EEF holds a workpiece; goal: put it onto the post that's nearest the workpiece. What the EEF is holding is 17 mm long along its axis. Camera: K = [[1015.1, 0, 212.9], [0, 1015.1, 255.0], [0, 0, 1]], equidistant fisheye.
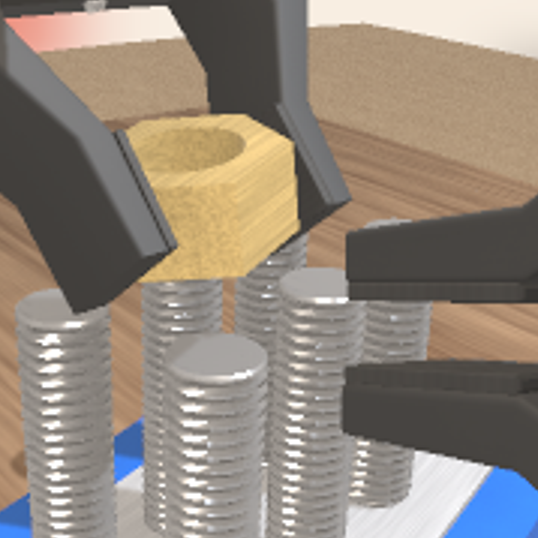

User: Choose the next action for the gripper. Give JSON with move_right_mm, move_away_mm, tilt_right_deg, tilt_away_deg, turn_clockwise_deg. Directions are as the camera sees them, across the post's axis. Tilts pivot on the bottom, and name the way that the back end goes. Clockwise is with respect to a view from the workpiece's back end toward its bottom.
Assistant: {"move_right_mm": 4.0, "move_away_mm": -5.1, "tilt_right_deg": 7, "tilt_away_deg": 7, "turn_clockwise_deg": 0}
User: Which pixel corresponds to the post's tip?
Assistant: (215, 353)
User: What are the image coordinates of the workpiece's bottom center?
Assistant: (195, 237)
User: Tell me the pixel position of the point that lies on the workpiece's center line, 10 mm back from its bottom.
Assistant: (189, 186)
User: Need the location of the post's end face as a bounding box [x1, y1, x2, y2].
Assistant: [165, 332, 264, 376]
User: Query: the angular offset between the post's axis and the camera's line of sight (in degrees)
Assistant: 64
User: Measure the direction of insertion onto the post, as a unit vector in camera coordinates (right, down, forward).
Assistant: [-0.02, 0.93, 0.36]
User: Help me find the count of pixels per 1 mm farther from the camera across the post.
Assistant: 2.4
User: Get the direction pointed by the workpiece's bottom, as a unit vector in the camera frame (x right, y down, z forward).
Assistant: [0.10, 0.88, 0.46]
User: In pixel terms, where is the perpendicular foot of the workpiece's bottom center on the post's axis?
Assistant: (217, 247)
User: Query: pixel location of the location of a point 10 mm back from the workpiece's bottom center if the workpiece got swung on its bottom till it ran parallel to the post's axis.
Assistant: (196, 183)
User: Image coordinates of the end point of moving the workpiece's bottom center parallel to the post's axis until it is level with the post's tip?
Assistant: (194, 340)
